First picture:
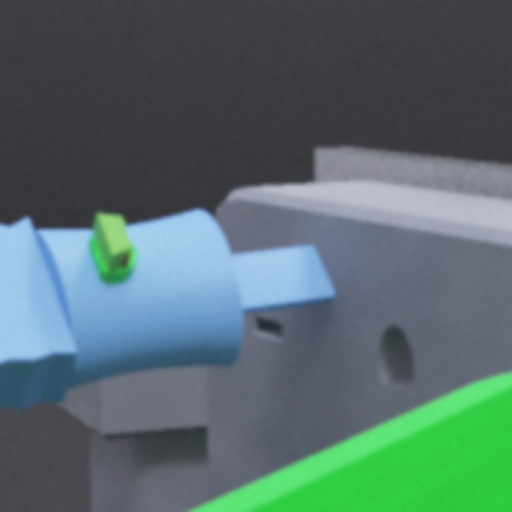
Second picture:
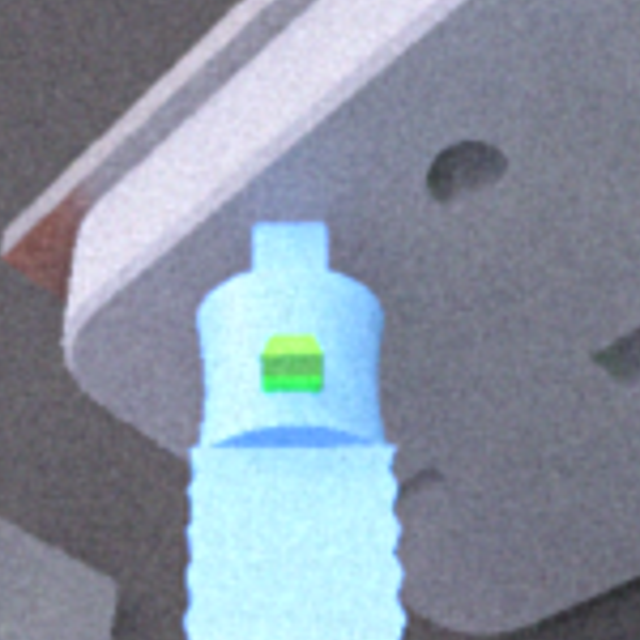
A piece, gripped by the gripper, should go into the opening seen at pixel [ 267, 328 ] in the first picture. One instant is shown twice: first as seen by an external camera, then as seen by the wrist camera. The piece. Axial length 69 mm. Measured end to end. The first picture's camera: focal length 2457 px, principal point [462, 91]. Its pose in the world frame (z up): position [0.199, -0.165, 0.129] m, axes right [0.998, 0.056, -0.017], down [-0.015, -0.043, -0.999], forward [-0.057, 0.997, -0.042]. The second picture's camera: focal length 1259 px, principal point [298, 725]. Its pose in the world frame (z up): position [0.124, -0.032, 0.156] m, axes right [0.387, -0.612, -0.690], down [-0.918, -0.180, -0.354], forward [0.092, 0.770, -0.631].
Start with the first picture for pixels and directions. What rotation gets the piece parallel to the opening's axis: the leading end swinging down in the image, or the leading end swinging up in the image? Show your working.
Leading end at [323, 273]
20 mm back along its center line: [118, 300]
If it were straight, that would be at [119, 289]
The difference has a component of 11.2 px down in the image
At about 11.27 px/mm, that's 11.2 / 11.27 = 1.0 mm
Its rear end leans asin(1.0 / 20) = 3° that way, so its leading end points up in the image
So: down
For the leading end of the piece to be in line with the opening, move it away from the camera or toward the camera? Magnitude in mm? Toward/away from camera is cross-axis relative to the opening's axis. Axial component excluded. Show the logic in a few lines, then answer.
The first picture: leading end at [323, 273], opening at [267, 328]
The second picture: leading end at [289, 227], opening at [235, 347]
Let g be the gap along the axis, d the offset away from the first picture's camera, and s the offset downward in the first picture
s ≈ -4.7 mm
In the first picture it looks -5.6 mm out along the axis: 0.92 g + 0.4 d = -5.6
In the second picture it looks 4.2 mm across the axis (right is positive): -0.56 d + 0.83 s = 4.2
Solving: g = 0.2 mm, d = -14.5 mm
So: away, 14.5 mm
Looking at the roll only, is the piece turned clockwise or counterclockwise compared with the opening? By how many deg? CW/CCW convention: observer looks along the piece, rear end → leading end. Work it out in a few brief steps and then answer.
Across its leading end, its midline runs from [312, 248] to [334, 298]
Matched to the opening, that would run from [309, 270] to [337, 276]
So it's rolled about 44° clockwise
So: clockwise, 44°
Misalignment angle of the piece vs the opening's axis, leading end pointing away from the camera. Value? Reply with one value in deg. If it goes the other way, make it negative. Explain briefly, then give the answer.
If it were straight, the piece would be seen about 65° from end-on
It's seen about 67° from end-on
Its rear end leans 67 - 65 = 2° away from the camera, so its leading end points toward the camera
So: -2
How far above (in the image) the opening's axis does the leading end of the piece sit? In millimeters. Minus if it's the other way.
+4.7
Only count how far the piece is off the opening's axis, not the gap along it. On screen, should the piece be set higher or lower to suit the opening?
lower
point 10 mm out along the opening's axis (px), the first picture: [171, 336]
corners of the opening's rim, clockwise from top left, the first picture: [253, 317], [280, 325], [281, 338], [254, 331]
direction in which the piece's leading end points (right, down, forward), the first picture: [0.89, -0.09, 0.45]
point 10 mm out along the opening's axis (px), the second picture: [231, 425]
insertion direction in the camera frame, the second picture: [0.01, -0.88, 0.48]
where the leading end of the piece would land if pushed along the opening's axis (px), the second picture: [289, 225]
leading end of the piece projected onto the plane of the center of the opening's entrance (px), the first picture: [325, 273]
